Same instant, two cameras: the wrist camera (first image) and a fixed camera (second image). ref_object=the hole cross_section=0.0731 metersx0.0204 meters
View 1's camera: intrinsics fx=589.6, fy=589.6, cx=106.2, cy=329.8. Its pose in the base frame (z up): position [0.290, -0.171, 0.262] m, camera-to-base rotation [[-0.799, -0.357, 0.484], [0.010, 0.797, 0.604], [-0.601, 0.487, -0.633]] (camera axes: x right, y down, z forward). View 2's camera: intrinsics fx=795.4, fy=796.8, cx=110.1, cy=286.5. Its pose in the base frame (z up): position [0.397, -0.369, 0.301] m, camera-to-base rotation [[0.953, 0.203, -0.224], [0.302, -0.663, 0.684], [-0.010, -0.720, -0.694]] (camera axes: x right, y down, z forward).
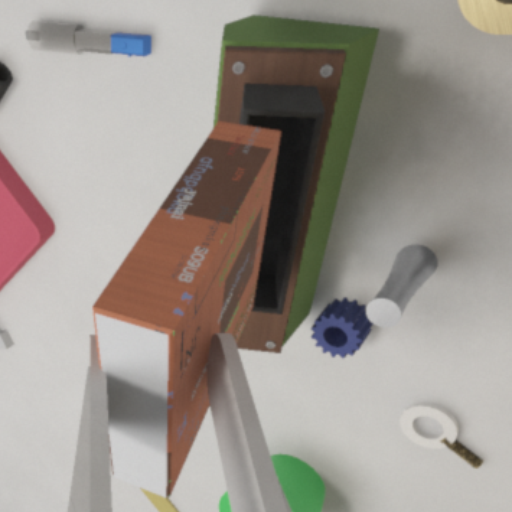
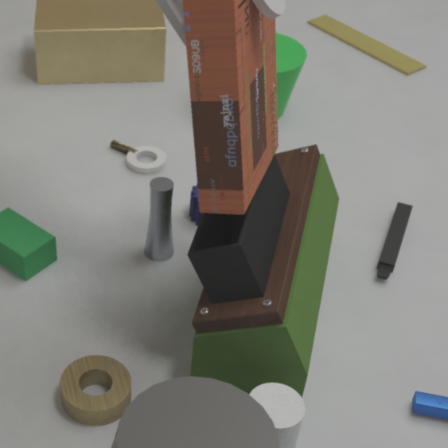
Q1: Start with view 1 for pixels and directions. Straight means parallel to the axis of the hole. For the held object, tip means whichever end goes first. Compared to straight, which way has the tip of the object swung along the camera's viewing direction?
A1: Toward the camera
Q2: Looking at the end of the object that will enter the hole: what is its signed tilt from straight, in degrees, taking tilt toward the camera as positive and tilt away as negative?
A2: 8°
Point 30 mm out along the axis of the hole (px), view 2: (207, 141)
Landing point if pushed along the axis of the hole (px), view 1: (238, 210)
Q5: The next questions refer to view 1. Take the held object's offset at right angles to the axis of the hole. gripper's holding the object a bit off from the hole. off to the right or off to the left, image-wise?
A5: to the left
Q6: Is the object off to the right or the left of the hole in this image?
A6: The left
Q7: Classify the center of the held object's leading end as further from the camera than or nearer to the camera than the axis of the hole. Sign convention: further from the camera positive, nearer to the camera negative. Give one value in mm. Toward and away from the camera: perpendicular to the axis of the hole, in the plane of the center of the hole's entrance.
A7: -5.2
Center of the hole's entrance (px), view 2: (231, 195)
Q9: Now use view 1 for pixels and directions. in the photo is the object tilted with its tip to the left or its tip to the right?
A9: right
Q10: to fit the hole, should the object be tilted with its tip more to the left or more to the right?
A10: left
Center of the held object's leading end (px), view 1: (238, 223)
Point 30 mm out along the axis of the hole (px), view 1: (267, 265)
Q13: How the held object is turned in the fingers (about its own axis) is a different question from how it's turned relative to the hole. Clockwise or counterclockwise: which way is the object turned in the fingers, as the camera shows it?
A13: counterclockwise
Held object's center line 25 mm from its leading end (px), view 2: (239, 124)
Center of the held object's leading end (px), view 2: (241, 178)
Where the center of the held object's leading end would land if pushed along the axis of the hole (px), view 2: (249, 196)
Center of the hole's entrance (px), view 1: (265, 222)
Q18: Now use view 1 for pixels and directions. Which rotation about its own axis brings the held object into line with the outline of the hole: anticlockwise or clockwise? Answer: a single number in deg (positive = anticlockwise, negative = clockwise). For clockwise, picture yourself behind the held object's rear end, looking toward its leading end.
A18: 0
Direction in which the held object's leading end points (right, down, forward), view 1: [0.43, -0.68, 0.59]
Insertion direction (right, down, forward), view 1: [0.19, -0.59, 0.78]
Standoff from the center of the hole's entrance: 10.2 mm
